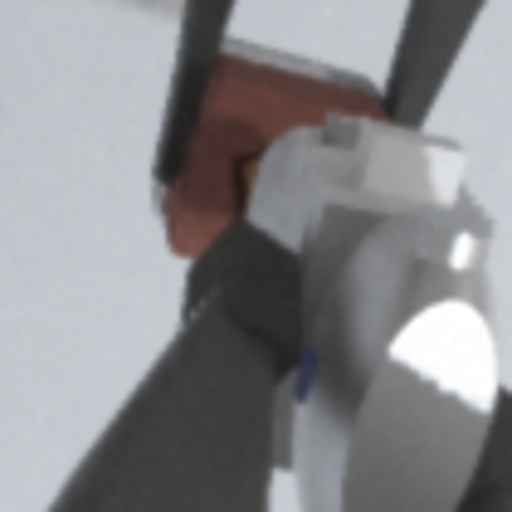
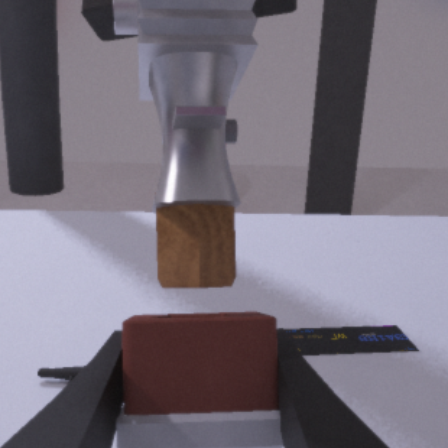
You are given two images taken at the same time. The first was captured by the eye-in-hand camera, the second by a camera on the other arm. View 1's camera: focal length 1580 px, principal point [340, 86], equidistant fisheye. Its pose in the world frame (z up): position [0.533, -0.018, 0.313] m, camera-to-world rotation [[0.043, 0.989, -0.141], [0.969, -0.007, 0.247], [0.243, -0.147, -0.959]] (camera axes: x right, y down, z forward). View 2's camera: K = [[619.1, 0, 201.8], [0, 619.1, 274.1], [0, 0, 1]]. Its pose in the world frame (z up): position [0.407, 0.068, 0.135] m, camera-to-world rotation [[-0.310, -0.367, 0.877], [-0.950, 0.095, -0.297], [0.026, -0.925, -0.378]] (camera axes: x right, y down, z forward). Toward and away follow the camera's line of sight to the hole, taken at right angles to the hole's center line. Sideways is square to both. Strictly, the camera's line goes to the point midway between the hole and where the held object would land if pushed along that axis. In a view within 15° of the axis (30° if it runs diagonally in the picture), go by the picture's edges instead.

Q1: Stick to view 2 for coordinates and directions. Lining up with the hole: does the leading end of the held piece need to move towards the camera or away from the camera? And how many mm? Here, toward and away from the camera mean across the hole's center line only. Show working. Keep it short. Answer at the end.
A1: View 2: leading end at [196, 287], hole at [197, 315]
View 1: leading end at [291, 188], hole at [281, 189]
Let g be the gap along the axis, d the offset away from view 2's camera, and s the offset to the right in view 2
s ≈ -0.1 mm
In view 2 it looks 5.7 mm out along the axis: 1.0 g + 0.04 d = 5.7
In view 1 it looks 0.4 mm out along the axis: 0.35 g + 0.72 d - 0.6 s = 0.4
Solving: g = 5.8 mm, d = -2.3 mm
Answer: 2.3 mm away
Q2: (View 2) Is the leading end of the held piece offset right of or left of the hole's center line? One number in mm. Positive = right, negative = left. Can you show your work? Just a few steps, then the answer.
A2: Leading end at [196, 287], hole at [197, 315]
Gap along the axis ≈ 5.8 mm
Pushed straight in, it lands at [197, 316]
Its miss has a component of 0.3 px left
Scale that way ≈ 4.95 px/mm
Offset = 0.3 / 4.95 = 0.1 mm
Answer: -0.1
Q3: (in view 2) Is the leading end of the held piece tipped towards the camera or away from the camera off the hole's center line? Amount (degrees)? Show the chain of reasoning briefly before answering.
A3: Leading end at [196, 287]
50 mm back along its center line: [190, 37]
If it were straight, that would be at [189, 40]
The difference has a component of 2.8 px towards the camera
At about 2.01 px/mm, that's 2.8 / 2.01 = 1.4 mm
Its tail end leans asin(1.4 / 50) = 2° that way, so its leading end points away from the camera
Answer: 2° away
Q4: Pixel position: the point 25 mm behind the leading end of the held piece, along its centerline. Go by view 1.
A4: [318, 243]
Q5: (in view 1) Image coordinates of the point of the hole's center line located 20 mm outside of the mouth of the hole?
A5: [299, 235]
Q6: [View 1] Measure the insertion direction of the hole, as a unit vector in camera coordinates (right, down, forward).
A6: [-0.17, -0.26, 0.95]
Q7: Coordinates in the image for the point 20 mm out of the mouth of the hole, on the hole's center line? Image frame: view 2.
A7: [194, 217]
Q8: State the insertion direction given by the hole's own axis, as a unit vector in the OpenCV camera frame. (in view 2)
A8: [0.03, 1.00, -0.02]
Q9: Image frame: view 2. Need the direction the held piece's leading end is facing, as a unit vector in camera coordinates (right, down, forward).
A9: [0.02, 1.00, 0.00]
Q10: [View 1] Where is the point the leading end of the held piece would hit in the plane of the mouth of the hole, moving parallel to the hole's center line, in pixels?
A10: [286, 176]
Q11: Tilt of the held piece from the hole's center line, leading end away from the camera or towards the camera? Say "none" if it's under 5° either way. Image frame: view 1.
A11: none
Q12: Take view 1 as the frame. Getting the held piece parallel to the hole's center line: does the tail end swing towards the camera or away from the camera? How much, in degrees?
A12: 1° away
